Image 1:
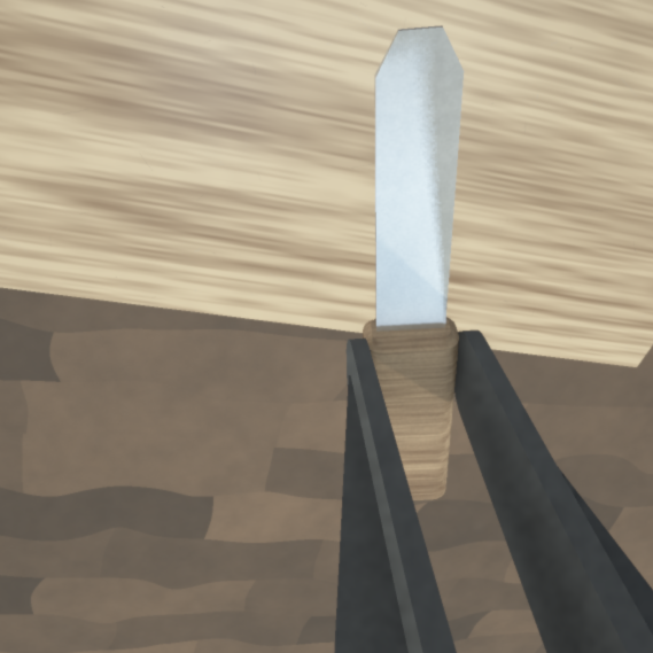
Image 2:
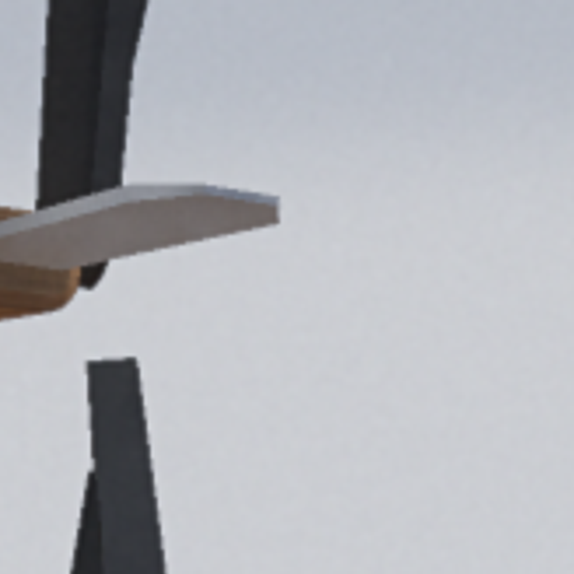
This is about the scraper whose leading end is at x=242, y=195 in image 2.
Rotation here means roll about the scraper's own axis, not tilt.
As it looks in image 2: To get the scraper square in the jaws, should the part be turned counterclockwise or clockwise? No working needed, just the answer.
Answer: counterclockwise

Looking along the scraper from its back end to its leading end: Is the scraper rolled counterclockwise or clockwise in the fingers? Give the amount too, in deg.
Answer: 4° counterclockwise

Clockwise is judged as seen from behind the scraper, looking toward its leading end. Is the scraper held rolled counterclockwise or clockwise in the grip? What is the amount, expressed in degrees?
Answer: 4° counterclockwise
